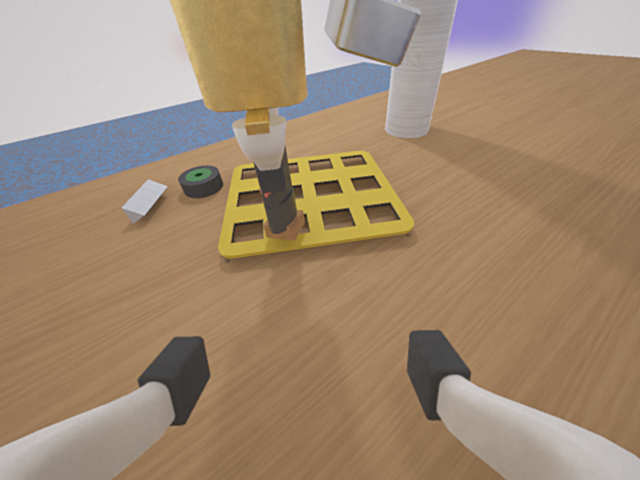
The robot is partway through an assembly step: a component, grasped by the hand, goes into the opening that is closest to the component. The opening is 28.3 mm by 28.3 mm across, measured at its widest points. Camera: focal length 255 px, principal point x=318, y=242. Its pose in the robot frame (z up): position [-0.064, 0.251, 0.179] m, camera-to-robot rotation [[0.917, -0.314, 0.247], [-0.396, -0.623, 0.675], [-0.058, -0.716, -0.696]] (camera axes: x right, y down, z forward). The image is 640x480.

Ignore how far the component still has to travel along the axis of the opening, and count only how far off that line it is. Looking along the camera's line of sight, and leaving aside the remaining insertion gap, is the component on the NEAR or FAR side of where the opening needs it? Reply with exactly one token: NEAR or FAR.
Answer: NEAR

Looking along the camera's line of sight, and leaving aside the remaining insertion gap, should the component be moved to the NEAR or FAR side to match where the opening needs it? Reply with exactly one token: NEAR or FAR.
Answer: FAR

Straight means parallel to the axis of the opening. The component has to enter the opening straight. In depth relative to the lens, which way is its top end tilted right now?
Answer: Away from the lens

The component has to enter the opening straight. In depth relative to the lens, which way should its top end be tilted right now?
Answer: Toward the lens

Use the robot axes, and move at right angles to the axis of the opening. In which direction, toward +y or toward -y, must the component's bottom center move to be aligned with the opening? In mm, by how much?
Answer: 8 mm +y

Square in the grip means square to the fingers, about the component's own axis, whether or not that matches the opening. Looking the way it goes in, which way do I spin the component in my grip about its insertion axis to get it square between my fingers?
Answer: Counterclockwise

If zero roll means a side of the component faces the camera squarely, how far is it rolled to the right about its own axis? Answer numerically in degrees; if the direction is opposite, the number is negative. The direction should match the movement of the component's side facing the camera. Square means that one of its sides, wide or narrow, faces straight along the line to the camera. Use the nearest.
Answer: -28

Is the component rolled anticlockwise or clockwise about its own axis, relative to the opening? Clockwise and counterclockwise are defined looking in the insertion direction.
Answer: clockwise

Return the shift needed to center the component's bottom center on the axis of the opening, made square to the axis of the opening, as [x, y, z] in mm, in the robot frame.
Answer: [9.2, 7.7, 0.0]

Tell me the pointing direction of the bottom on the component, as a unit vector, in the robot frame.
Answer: [0.00, -0.10, -1.00]
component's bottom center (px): x=286, y=230
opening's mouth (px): x=293, y=224
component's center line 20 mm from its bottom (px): x=282, y=212
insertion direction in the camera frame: [0.06, 0.72, 0.70]
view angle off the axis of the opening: 51°
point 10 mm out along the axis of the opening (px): x=291, y=216
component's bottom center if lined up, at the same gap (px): x=293, y=222
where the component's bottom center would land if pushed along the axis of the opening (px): x=286, y=232
